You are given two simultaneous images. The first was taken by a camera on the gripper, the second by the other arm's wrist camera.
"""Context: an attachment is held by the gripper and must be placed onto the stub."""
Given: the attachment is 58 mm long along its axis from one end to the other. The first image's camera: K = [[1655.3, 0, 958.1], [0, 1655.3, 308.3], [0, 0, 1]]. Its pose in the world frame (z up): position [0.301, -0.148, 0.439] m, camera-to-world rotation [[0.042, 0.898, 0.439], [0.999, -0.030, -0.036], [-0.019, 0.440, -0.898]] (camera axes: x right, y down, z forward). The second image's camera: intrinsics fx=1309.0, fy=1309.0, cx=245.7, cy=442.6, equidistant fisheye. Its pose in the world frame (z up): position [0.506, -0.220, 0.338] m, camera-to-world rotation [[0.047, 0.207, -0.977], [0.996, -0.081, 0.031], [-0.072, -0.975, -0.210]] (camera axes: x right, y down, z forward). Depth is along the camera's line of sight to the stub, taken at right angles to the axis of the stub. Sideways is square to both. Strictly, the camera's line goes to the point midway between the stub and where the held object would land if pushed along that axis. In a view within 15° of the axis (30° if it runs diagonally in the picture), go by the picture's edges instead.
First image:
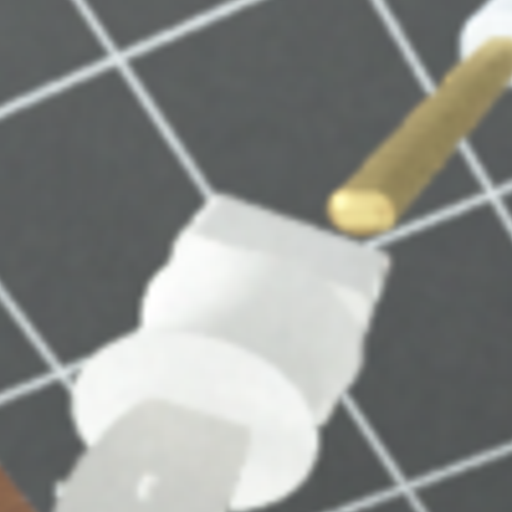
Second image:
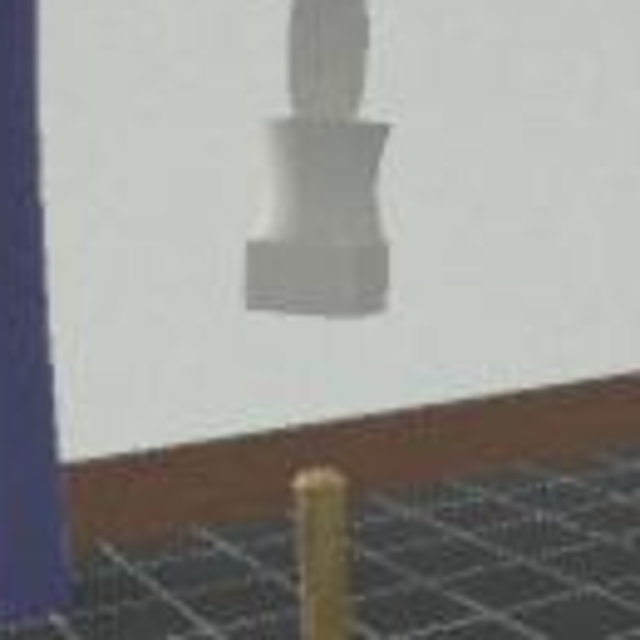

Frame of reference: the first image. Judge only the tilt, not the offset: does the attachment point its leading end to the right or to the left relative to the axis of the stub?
left
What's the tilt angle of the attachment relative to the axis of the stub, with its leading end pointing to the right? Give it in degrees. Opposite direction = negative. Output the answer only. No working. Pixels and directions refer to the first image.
-4.5
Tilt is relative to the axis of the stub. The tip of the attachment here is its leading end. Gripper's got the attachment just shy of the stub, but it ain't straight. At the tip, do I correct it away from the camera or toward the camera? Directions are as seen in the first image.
Toward
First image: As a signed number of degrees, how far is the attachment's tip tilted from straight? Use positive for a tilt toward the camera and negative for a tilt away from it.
-4.9°
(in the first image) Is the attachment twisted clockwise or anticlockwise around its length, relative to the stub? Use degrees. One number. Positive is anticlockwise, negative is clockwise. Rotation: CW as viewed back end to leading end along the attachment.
-27.5
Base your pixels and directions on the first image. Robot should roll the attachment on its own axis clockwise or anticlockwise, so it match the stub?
anticlockwise
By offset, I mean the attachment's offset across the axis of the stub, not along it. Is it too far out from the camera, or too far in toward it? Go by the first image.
Too far in toward the camera, 2.0 mm.
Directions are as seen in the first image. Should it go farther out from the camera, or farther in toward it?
Farther out from the camera, 2.0 mm.
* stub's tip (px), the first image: [358, 217]
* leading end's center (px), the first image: [283, 287]
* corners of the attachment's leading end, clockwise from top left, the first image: [214, 190], [392, 253], [348, 379], [174, 322]
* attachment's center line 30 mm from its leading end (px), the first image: [156, 488]
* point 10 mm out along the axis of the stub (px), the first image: [317, 263]
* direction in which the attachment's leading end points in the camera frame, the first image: [-0.10, -0.43, 0.90]
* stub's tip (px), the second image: [318, 472]
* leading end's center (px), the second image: [315, 309]
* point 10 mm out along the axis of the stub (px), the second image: [313, 388]
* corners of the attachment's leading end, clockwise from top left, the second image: [238, 308], [281, 300], [388, 310], [353, 319]
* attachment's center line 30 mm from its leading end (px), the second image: [327, 50]
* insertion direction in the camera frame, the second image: [0.07, 0.97, 0.21]
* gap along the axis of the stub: 18.9 mm
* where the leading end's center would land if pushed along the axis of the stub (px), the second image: [325, 468]
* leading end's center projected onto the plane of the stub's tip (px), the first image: [364, 197]
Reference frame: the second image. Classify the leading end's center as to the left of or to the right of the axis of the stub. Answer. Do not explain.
right
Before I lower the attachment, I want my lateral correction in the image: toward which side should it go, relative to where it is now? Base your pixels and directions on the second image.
The left.
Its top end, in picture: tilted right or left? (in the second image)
right
